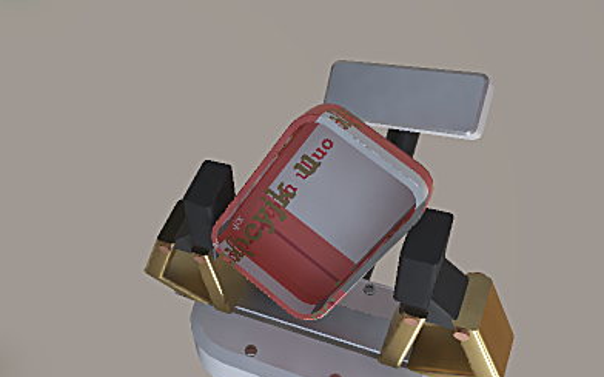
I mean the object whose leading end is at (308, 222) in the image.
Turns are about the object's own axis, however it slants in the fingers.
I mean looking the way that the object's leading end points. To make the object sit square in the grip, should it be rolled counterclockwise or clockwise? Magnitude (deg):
clockwise, 27 deg

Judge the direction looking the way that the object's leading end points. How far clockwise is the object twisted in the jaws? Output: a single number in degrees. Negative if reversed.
-27

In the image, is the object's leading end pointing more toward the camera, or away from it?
toward
